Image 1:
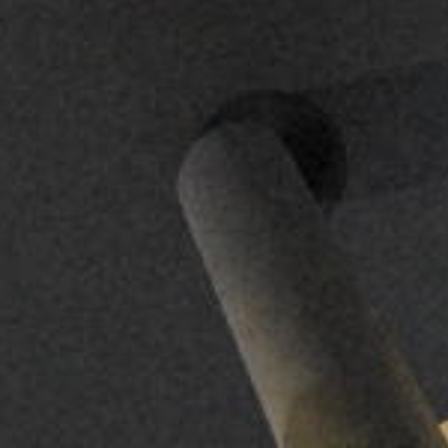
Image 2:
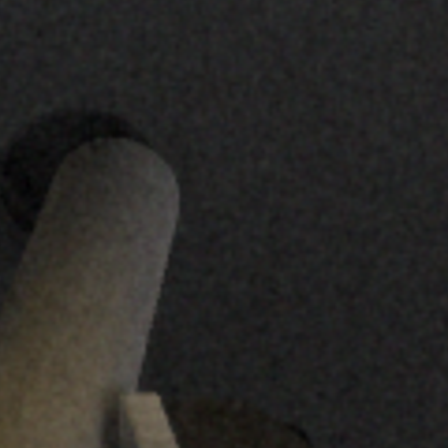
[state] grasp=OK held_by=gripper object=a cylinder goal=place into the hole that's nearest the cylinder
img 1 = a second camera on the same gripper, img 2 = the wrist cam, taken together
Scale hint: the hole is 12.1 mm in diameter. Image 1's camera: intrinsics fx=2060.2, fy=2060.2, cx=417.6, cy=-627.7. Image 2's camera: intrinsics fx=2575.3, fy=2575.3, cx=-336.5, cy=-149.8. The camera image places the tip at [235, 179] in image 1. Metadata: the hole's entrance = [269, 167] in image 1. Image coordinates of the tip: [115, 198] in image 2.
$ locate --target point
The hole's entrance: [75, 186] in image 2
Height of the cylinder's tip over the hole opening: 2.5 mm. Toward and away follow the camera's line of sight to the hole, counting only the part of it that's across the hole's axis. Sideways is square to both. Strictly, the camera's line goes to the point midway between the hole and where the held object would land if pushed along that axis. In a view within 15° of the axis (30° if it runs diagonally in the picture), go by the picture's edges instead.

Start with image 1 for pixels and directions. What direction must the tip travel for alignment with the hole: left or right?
Right
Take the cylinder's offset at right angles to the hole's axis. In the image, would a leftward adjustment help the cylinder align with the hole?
No
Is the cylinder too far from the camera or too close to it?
Too far from the camera, by 0.7 mm.
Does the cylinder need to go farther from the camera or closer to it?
Closer to the camera, by 0.7 mm.
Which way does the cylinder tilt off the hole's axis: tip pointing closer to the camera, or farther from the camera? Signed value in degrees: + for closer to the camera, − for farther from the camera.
1
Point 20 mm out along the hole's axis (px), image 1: [255, 255]
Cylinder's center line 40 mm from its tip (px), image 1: [345, 411]
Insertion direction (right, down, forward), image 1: [-0.01, 0.03, 1.00]
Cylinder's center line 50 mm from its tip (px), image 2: [35, 446]
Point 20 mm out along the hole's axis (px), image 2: [115, 291]
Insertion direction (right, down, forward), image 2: [0.00, -0.28, 0.96]
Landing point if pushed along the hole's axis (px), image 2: [110, 186]
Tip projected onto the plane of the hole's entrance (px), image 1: [237, 169]
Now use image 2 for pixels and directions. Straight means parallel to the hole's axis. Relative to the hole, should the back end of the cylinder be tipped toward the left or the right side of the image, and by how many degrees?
Toward the right side, 13 degrees
